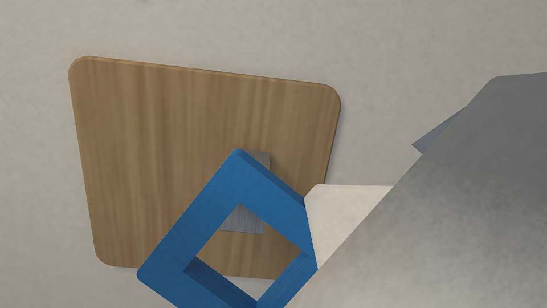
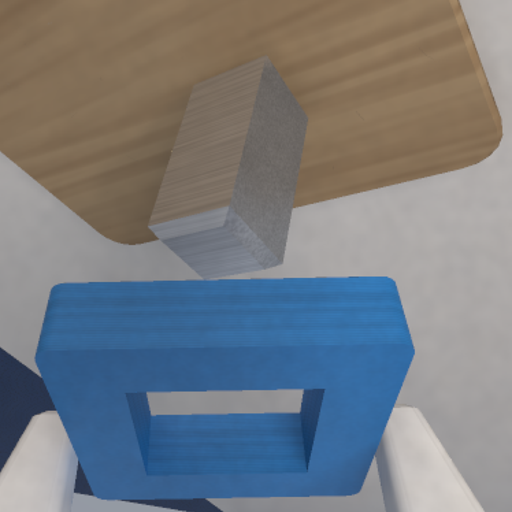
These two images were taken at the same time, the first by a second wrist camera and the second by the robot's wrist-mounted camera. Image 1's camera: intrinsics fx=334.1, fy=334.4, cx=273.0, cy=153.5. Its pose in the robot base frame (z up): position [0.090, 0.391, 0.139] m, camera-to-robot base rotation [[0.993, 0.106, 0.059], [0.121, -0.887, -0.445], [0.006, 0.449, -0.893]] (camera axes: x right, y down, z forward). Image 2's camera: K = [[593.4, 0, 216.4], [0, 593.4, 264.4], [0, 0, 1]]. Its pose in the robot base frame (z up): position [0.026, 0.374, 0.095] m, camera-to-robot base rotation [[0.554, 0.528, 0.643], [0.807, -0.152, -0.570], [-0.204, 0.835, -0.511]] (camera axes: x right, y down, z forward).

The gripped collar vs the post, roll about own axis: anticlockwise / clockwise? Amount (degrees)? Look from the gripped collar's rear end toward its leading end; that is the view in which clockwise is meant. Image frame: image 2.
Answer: 32° clockwise
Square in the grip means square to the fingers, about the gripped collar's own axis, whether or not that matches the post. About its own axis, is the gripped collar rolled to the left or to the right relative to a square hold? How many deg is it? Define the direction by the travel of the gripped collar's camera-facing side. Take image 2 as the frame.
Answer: 0°
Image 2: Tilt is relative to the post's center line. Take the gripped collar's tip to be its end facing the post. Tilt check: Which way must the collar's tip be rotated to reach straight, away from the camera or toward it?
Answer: The tip must be rotated 13° toward the camera.
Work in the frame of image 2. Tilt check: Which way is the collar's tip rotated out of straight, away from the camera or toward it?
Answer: The tip is rotated 13° away from the camera.
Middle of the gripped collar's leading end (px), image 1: (250, 247)
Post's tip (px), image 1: (242, 217)
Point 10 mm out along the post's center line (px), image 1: (240, 236)
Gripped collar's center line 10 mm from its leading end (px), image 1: (247, 264)
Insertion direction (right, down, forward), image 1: [-0.01, -0.45, 0.89]
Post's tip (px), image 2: (213, 255)
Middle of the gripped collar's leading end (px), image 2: (224, 373)
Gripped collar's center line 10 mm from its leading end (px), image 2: (225, 435)
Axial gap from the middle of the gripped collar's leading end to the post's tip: 20 mm
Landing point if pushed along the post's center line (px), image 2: (248, 261)
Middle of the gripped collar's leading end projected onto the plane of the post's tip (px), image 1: (253, 207)
